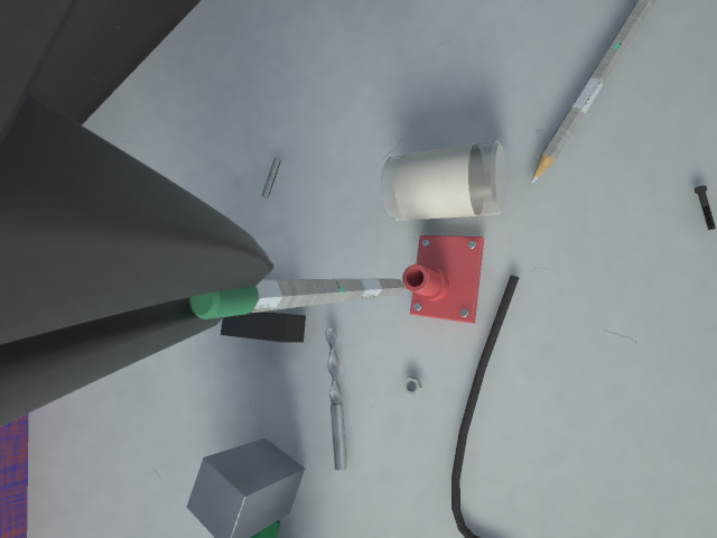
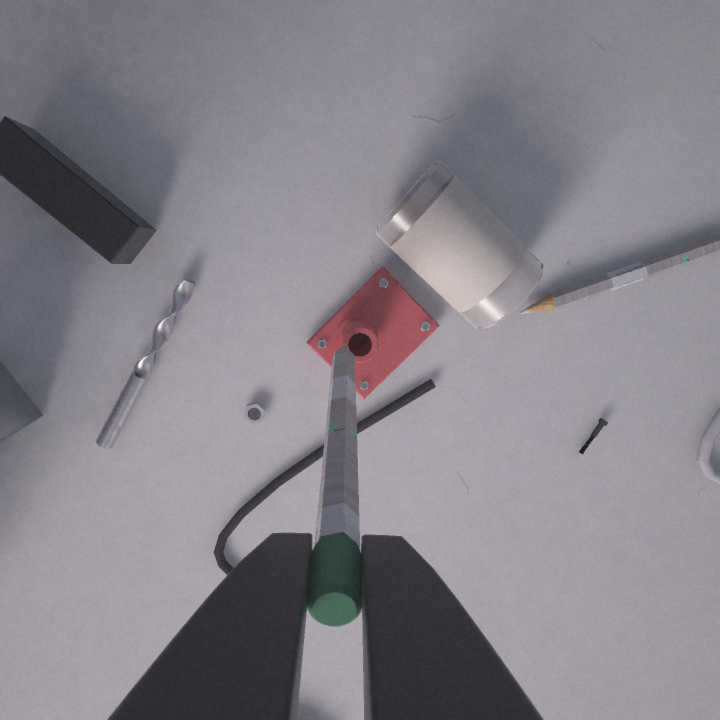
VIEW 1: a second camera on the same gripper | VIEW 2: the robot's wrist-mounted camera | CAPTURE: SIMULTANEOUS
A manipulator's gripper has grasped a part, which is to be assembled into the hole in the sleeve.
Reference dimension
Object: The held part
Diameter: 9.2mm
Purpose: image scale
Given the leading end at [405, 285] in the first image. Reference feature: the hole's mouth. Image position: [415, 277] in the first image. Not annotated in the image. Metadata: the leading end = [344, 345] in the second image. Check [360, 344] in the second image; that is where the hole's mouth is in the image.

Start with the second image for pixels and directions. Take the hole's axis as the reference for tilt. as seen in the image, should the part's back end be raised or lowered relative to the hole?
it should be raised.
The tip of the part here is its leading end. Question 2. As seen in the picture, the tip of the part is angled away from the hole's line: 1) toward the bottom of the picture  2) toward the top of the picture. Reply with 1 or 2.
2
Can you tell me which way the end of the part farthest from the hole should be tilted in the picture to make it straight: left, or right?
Right
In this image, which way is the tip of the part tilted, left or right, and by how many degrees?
Right, 2 degrees
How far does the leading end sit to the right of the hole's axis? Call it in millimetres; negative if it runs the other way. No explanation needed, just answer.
-7
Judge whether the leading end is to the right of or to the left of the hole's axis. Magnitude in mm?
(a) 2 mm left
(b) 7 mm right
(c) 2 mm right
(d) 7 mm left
d
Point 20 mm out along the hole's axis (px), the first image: [400, 272]
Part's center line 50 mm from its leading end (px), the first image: [369, 288]
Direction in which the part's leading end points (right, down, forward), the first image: [0.43, 0.02, 0.90]
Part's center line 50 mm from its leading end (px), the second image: [342, 391]
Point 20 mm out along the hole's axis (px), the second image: [362, 352]
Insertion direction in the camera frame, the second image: [-0.06, -0.18, 0.98]
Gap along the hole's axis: 0 mm
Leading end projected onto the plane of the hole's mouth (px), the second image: [344, 345]
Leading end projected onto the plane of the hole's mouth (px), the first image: [406, 285]
